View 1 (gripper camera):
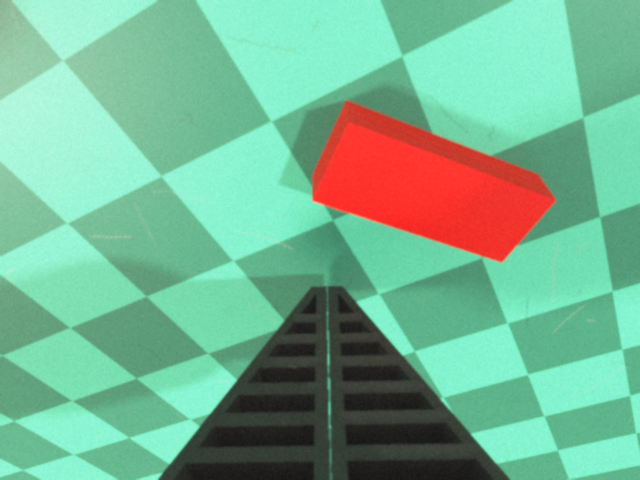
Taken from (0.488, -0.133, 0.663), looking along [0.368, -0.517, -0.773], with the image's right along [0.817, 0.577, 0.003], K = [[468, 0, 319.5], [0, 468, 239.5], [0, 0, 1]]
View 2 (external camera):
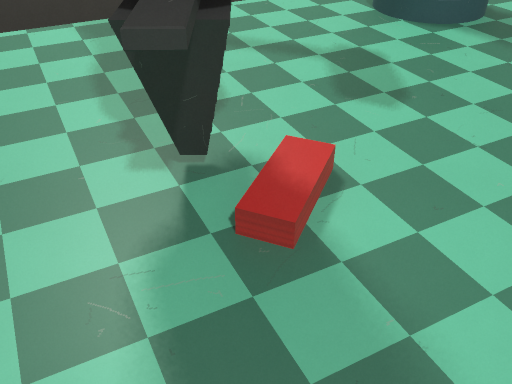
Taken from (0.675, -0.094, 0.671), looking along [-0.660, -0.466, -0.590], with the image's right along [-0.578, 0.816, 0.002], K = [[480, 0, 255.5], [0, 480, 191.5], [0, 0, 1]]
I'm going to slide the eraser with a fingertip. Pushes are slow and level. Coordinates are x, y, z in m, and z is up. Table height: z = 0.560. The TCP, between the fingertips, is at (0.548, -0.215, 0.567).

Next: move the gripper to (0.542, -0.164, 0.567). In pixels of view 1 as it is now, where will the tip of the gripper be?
(432, 165)

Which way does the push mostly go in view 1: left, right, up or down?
up

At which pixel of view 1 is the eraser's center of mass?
(429, 187)

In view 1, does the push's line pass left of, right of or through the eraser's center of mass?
Left of it

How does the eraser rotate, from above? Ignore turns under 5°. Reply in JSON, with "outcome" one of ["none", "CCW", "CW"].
{"outcome": "CW"}

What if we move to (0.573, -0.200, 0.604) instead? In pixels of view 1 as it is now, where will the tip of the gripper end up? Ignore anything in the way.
(450, 419)

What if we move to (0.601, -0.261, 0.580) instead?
(371, 453)
